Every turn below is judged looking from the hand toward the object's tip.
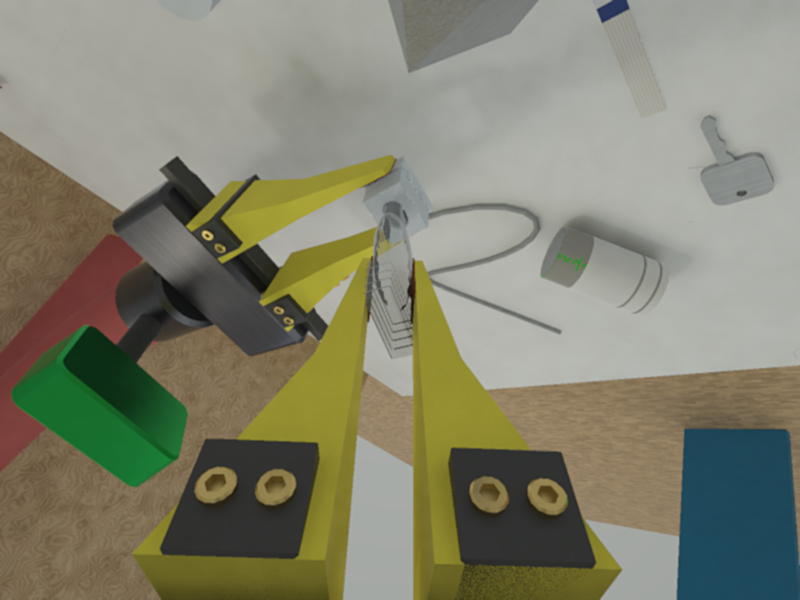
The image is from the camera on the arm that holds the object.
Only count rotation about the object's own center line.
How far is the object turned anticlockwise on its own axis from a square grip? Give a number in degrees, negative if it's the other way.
+21
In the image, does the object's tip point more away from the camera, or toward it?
Away
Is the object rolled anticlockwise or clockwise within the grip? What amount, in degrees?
Anticlockwise, 21°
